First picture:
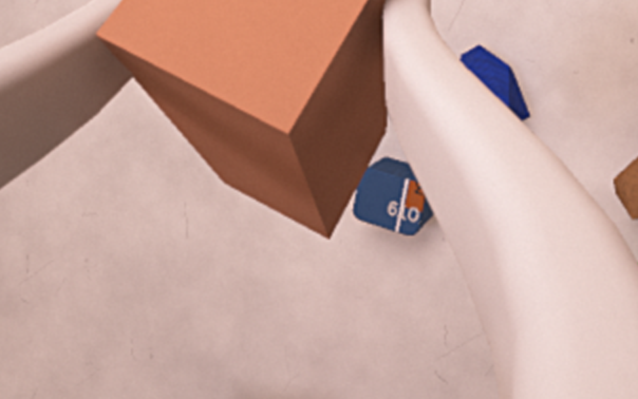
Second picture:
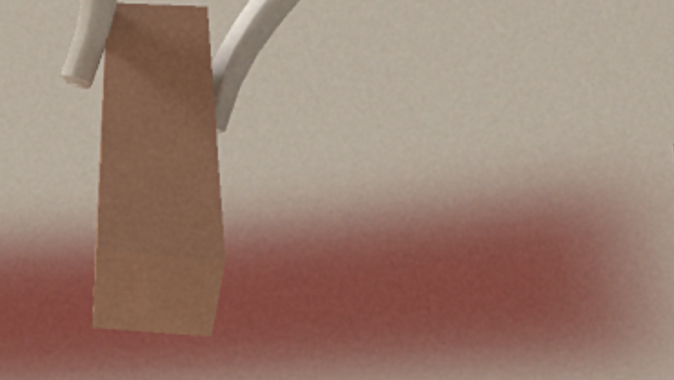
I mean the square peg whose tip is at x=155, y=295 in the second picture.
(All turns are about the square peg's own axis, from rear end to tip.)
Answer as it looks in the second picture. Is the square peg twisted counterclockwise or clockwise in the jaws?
counterclockwise
